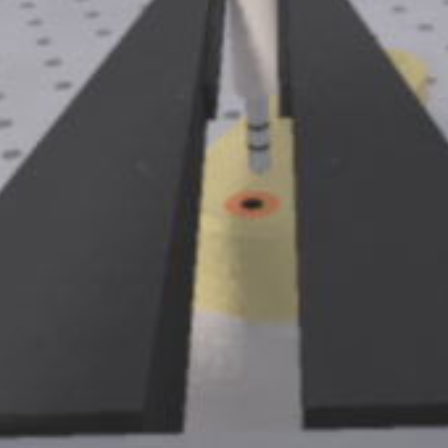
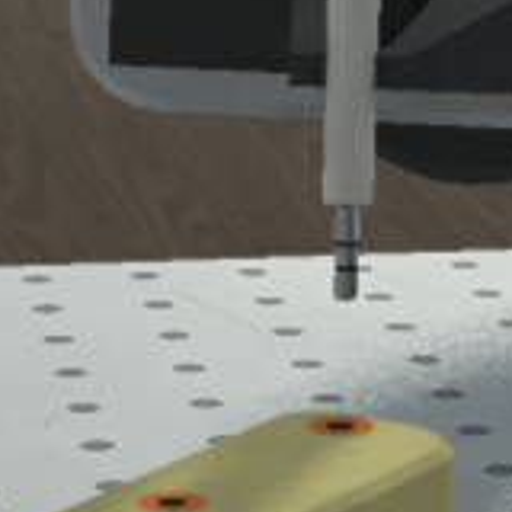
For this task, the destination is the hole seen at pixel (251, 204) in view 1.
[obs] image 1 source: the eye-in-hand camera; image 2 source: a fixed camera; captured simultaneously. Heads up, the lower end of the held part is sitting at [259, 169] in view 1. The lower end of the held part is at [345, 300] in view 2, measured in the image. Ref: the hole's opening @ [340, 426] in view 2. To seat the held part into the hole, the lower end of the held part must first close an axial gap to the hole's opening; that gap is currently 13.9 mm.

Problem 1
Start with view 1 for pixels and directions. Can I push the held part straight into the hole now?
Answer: No. Swing the held part's top 7° to the far side, pivoting on its lower end. Move the held part 1 mm left and 15 mm to the far side. Then guide it straight in.
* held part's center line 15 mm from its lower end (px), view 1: [256, 81]
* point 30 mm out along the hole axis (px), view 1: [245, 34]
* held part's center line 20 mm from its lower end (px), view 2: [349, 160]
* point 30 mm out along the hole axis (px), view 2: [342, 215]
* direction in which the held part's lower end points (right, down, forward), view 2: [-0.03, 1.00, 0.04]
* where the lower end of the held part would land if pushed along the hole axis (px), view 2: [344, 394]
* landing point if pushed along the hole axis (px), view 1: [262, 252]
